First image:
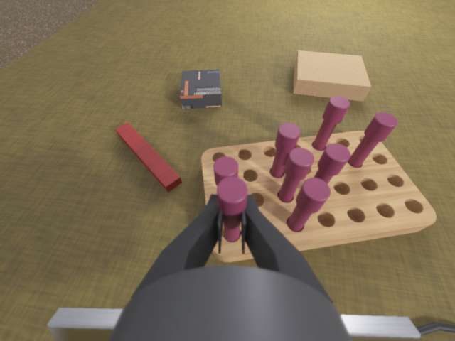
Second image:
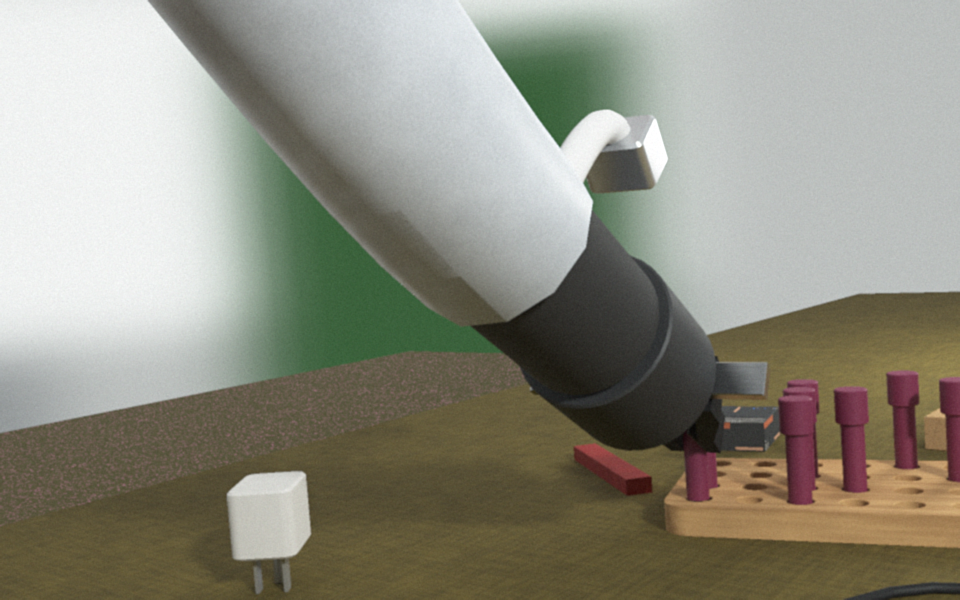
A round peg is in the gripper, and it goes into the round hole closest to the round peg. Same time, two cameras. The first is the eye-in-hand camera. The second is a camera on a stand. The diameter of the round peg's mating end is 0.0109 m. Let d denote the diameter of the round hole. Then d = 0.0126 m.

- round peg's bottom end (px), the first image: (231, 233)
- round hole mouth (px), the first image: (231, 233)
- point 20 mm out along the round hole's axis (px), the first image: (231, 221)
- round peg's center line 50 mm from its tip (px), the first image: (232, 200)
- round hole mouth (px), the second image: (698, 498)
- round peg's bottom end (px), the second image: (698, 498)
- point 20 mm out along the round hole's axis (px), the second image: (696, 457)
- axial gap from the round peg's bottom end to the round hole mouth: 0 mm
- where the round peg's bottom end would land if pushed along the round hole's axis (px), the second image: (698, 498)
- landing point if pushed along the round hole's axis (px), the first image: (231, 234)
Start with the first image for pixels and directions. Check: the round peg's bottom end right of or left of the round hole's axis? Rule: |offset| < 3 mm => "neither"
neither
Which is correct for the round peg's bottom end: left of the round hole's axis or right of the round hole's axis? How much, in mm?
0 mm
